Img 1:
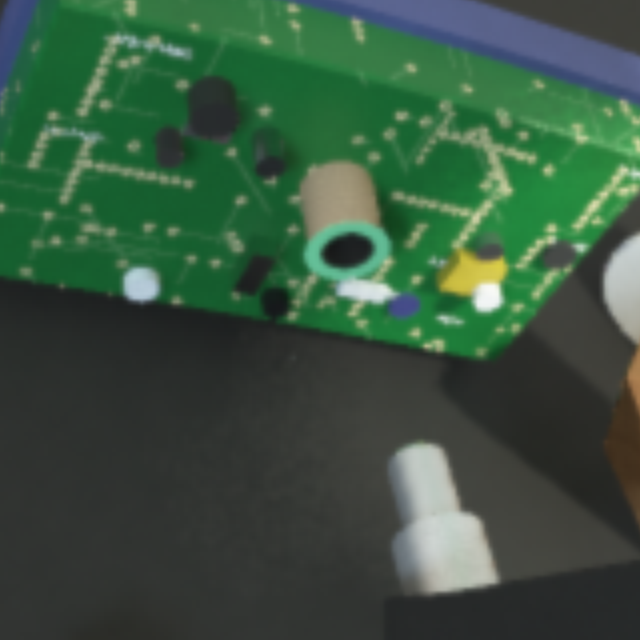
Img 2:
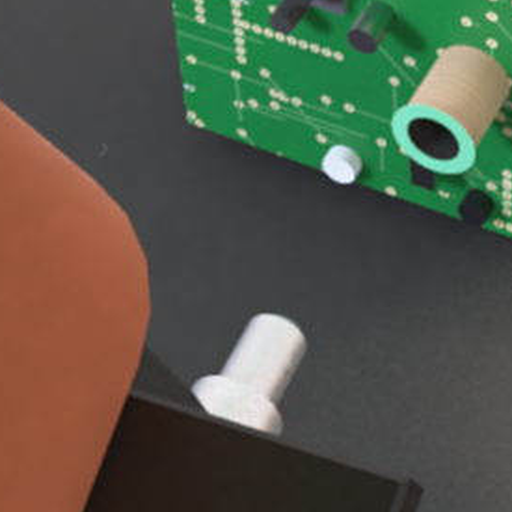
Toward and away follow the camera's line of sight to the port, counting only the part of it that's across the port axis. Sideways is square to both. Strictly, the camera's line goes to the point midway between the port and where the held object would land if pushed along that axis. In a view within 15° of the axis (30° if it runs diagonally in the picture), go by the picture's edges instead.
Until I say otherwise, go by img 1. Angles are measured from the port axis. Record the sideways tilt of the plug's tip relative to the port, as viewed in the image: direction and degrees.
Left, 4°
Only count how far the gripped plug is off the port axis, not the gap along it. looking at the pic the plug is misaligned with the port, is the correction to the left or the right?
to the left
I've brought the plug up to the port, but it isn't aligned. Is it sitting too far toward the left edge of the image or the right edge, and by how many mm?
The right edge, 4.2 mm
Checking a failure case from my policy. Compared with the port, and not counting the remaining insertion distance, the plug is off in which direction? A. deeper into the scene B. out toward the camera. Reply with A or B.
B
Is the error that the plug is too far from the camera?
No
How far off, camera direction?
7.0 mm too close to the camera.
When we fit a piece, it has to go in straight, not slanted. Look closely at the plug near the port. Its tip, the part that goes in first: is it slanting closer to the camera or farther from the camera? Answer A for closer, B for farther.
A
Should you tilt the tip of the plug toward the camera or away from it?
away
